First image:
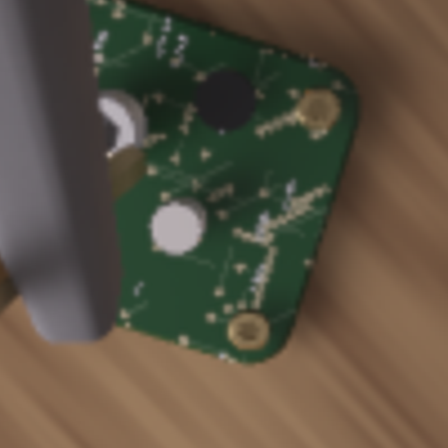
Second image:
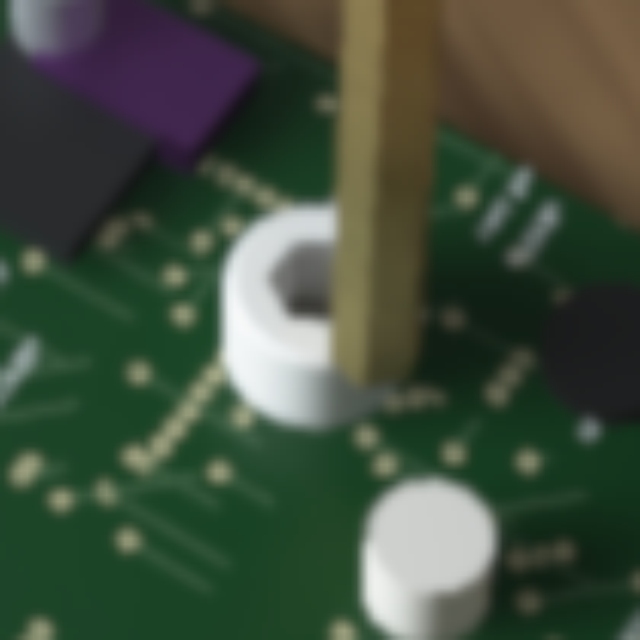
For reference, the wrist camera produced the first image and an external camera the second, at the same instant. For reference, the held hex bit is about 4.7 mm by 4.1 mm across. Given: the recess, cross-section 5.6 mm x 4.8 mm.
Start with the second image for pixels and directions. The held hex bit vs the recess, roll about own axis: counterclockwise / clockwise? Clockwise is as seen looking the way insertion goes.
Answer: Counterclockwise

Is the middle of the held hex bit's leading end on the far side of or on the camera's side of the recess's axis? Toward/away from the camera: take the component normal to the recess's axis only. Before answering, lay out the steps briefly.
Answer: The second image: tip at (374, 353), recess at (319, 280)
The first image: tip at (130, 161), recess at (98, 133)
Let g be the gap along the axis, d the offset away from the second image's camera, and s the offset to the right in the second image
s ≈ 2.9 mm
In the second image it looks -3.5 mm out along the axis: 0.52 g + 0.86 d - 0.01 s = -3.5
In the first image it looks 5.0 mm across the axis (down is positive): -0.93 d + 0.38 s = 5.0
Solving: g = 0.3 mm, d = -4.2 mm
Answer: Camera's side

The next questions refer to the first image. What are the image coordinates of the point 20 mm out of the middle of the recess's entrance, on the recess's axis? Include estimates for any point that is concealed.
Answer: (62, 159)

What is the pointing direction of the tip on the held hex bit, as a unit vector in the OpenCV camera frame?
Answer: [0.00, -0.26, 0.97]

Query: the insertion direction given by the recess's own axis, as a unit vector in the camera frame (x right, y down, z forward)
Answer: [0.00, -0.26, 0.97]

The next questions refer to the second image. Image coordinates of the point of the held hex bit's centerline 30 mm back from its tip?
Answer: (394, 14)

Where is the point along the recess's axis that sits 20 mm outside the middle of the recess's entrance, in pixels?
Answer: (327, 60)

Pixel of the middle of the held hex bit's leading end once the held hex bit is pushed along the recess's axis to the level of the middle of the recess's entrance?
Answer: (374, 354)

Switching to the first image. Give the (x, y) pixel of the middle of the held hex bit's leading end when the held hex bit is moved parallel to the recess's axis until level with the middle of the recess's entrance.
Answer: (130, 161)
